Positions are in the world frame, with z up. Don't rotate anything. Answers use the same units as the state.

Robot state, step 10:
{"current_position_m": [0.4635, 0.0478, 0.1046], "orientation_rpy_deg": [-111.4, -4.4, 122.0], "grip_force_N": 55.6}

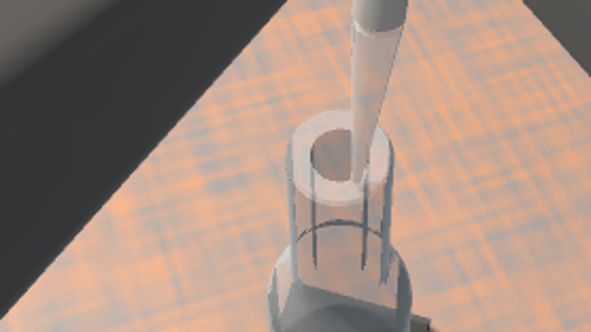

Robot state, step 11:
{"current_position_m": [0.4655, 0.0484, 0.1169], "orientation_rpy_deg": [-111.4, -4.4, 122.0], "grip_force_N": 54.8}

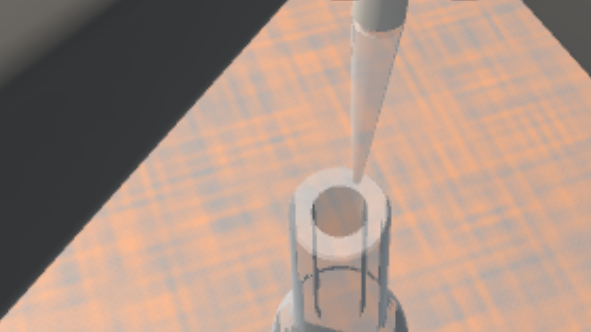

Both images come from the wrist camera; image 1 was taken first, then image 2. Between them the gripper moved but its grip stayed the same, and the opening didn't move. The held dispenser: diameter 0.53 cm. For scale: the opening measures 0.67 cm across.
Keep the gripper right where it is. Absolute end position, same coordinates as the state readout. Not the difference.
[0.4655, 0.0484, 0.1169]
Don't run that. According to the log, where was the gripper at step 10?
[0.4635, 0.0478, 0.1046]
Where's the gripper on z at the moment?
0.1169 m
